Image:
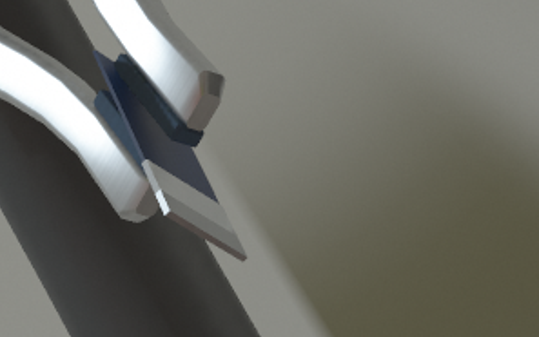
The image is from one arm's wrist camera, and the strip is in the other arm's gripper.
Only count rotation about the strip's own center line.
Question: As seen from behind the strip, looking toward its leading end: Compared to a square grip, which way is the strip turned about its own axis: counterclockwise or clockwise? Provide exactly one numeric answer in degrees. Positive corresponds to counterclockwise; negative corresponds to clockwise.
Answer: +13

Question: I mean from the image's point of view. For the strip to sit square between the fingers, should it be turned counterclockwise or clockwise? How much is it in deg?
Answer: Counterclockwise, 13°

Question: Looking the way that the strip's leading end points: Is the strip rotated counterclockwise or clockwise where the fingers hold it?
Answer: Counterclockwise

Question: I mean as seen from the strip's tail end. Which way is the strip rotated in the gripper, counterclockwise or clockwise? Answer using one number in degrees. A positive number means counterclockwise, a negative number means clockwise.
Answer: +13
